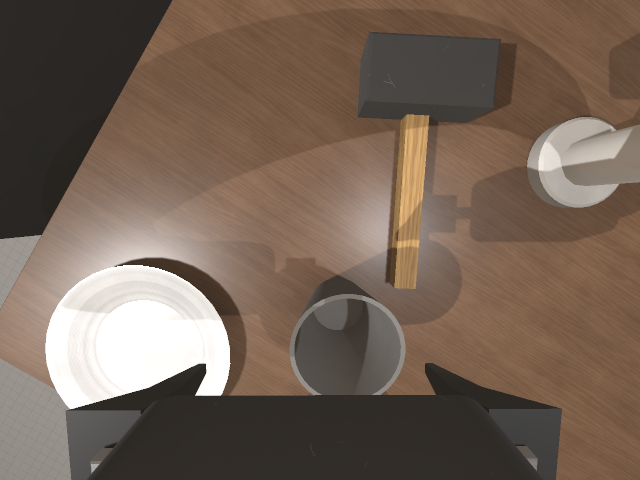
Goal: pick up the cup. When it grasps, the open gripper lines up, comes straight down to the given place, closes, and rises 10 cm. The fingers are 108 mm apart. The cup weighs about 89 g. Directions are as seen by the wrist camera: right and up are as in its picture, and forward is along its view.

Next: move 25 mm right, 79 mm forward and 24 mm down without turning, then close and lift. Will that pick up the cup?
No.

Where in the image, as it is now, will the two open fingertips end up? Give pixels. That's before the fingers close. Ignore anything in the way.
(278, 356) and (423, 355)

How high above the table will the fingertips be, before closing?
114 mm

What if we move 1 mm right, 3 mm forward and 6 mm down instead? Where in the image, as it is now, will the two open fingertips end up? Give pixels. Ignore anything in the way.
(210, 377) and (425, 376)
